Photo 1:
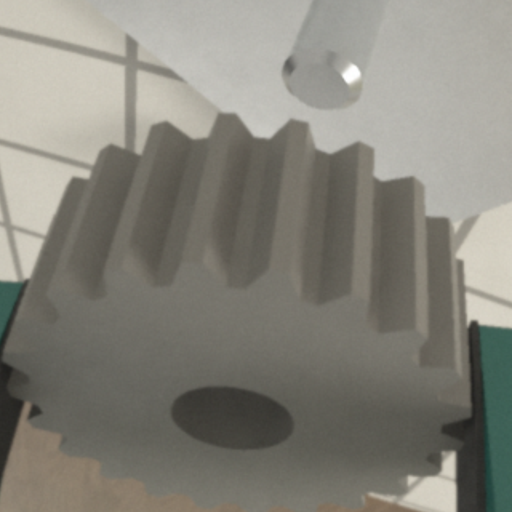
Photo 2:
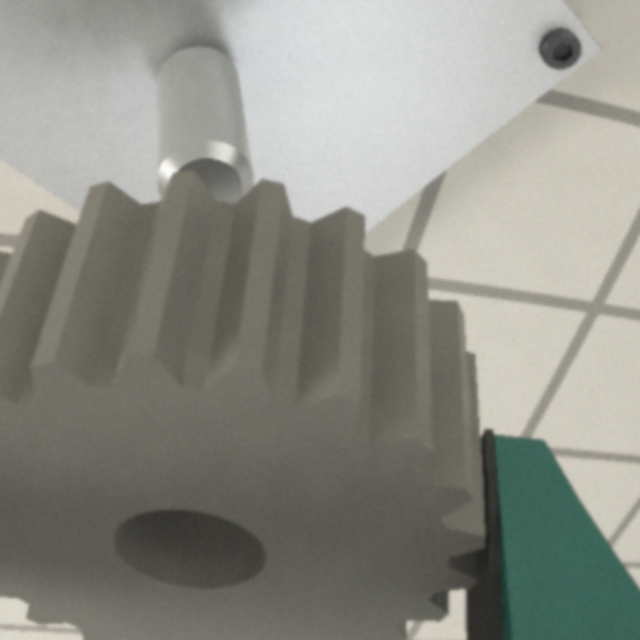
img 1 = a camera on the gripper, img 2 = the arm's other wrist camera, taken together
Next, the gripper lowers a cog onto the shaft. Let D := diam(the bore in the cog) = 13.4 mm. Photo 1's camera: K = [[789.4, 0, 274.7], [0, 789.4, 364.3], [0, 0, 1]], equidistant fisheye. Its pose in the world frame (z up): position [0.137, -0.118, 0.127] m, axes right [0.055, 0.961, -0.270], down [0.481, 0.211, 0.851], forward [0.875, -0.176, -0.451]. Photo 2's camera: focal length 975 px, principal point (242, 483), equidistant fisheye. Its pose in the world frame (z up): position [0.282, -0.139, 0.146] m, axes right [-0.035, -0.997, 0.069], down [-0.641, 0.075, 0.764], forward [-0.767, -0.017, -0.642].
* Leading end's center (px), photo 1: (253, 278)
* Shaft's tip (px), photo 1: (319, 87)
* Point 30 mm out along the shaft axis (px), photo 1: (262, 242)
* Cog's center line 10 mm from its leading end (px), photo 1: (243, 345)
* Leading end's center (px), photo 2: (216, 376)
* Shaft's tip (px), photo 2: (206, 188)
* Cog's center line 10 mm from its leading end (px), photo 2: (203, 459)
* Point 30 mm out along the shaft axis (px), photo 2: (218, 346)
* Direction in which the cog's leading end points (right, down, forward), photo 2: [0.10, -0.82, 0.56]
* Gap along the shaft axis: 35.2 mm
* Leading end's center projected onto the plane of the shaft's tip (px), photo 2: (202, 184)
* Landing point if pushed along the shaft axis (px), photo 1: (322, 90)
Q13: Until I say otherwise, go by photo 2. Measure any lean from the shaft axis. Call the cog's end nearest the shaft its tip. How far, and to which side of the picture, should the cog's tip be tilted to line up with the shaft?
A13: 10° to the left
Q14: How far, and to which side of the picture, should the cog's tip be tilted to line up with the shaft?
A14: 10° to the left
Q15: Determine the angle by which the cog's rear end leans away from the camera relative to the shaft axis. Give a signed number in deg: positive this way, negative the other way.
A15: 6
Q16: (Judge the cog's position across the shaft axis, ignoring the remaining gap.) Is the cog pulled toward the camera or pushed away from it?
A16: pulled
